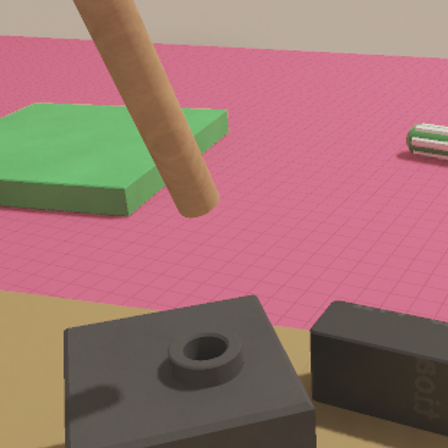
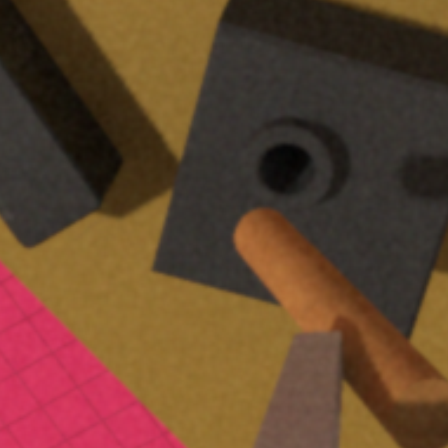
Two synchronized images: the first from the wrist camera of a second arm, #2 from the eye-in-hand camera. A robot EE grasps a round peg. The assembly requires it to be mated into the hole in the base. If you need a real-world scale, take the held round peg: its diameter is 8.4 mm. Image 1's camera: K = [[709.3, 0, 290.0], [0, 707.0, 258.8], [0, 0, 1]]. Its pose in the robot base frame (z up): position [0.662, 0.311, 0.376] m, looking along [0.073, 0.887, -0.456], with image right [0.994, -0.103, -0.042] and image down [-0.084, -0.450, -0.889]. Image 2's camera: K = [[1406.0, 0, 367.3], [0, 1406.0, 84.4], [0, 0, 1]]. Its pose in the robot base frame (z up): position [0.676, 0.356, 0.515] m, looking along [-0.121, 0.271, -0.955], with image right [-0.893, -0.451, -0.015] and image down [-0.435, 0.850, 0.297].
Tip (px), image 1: (199, 203)
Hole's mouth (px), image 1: (204, 346)
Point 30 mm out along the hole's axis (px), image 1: (189, 219)
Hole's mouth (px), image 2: (287, 170)
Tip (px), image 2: (262, 235)
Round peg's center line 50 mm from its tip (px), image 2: (373, 357)
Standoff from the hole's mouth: 34 mm
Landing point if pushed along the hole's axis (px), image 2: (279, 156)
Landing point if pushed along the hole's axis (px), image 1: (215, 349)

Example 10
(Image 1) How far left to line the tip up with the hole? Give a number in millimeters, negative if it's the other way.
2

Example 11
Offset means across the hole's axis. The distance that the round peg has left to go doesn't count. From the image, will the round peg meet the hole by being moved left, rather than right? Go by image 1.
Yes

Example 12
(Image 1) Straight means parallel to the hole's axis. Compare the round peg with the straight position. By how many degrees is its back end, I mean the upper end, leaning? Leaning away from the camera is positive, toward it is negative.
-13.8°

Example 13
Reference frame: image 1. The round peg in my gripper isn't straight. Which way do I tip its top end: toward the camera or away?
Away from the camera.

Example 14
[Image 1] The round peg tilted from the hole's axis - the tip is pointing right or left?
Right

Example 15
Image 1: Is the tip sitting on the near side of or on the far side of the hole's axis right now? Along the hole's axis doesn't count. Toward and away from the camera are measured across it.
Near side

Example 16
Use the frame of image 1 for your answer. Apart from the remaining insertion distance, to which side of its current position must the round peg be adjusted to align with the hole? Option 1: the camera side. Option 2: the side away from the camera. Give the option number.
2
